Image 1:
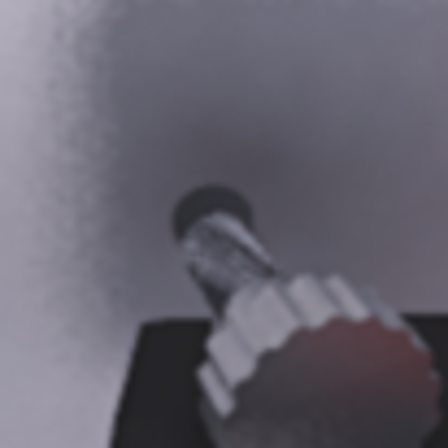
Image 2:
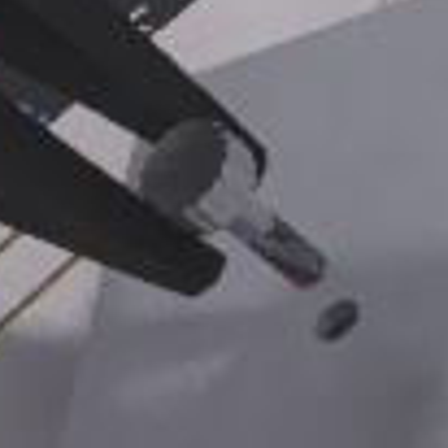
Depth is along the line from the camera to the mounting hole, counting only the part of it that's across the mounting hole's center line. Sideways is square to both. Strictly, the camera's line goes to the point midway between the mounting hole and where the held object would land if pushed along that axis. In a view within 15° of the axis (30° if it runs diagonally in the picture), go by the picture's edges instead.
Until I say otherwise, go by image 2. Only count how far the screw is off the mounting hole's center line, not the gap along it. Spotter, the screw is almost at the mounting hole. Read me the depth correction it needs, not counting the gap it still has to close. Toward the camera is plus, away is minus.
-1.4 mm
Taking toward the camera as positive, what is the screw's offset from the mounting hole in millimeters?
1.4 mm
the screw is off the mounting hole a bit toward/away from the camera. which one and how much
toward, 1.4 mm
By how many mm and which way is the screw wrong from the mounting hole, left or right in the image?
1.6 mm right
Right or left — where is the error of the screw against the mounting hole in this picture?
Right
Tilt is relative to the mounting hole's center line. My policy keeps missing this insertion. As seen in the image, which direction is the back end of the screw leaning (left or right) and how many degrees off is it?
Left, 9 degrees
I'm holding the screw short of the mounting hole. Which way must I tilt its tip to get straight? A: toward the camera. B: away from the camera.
A
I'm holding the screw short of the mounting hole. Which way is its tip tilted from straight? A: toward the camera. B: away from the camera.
B
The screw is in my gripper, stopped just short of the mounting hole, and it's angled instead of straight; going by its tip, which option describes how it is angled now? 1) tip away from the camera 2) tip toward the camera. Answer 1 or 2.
1
